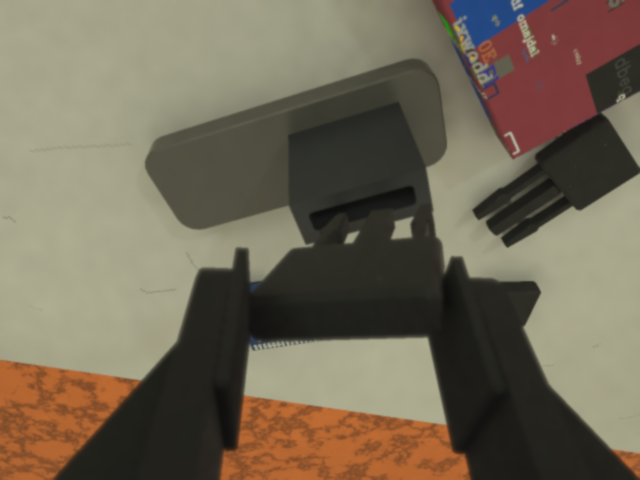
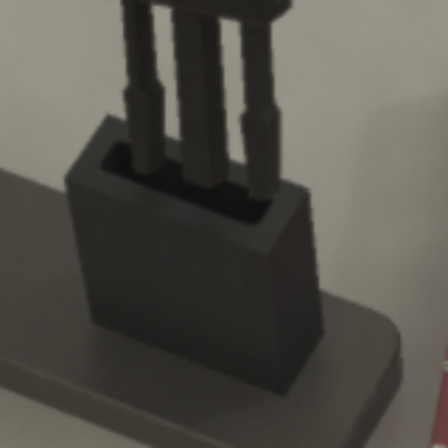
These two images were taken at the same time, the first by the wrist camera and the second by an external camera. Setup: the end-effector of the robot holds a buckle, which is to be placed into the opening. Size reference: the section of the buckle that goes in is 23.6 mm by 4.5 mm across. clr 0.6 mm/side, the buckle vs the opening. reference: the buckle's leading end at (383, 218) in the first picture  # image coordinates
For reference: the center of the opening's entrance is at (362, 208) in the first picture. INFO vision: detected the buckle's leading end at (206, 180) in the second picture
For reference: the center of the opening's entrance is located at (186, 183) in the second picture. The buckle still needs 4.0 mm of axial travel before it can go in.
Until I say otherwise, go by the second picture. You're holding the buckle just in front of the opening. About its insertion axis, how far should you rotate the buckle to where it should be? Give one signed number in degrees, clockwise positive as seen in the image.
-4°

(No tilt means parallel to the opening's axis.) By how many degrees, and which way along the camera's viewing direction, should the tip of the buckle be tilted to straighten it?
27° away from the camera

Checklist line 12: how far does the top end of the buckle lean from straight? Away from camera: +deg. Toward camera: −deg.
27°

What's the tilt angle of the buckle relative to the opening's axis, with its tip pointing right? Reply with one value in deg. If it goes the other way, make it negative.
-4

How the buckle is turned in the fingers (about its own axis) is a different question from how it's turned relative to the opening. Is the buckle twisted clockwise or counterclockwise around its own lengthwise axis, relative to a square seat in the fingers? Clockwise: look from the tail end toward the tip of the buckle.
counterclockwise

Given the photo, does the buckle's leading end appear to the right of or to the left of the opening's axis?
right

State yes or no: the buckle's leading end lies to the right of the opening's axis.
yes

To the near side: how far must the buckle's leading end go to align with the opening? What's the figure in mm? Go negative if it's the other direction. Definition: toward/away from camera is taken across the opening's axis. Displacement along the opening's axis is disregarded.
-3.3

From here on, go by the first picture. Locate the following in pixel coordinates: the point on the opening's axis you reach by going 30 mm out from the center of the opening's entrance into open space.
(382, 306)

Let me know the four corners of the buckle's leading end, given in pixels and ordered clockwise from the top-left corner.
(337, 213), (430, 203), (433, 223), (340, 232)

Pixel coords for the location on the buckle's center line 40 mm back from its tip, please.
(346, 296)

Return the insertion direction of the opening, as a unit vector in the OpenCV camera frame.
[-0.06, -0.67, 0.74]

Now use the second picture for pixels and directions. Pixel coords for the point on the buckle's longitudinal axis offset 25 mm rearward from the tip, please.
(194, 5)

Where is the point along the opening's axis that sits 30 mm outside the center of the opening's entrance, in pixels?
(164, 37)

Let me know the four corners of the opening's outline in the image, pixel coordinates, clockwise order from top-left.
(116, 138), (276, 197), (256, 228), (96, 168)

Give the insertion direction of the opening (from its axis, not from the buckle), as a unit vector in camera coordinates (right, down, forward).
[0.04, 0.51, 0.86]

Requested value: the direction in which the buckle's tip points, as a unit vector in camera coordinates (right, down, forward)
[0.03, 0.85, 0.53]

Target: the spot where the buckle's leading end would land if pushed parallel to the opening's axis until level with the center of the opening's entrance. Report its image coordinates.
(209, 198)

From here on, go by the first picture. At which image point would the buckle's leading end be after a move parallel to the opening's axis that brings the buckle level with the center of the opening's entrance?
(381, 207)

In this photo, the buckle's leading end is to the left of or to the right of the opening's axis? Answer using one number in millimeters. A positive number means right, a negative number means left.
+4.3
